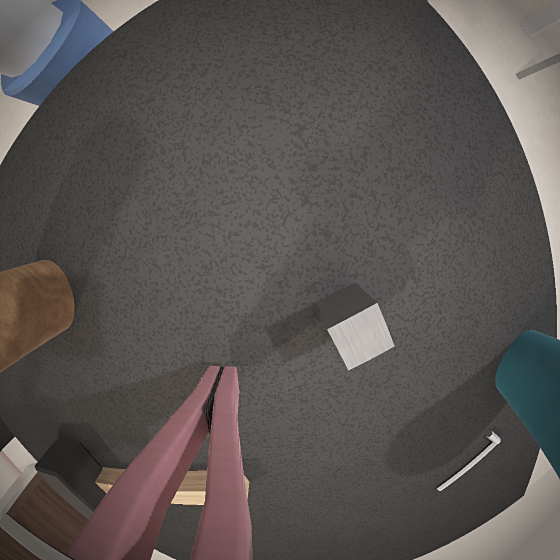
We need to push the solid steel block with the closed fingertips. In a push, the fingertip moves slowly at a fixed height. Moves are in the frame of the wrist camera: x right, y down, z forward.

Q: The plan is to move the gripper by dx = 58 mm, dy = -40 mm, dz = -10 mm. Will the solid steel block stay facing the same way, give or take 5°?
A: No.

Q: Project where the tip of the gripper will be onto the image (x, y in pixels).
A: [342, 305]

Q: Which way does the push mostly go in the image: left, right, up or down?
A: right

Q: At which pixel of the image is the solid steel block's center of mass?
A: [352, 323]
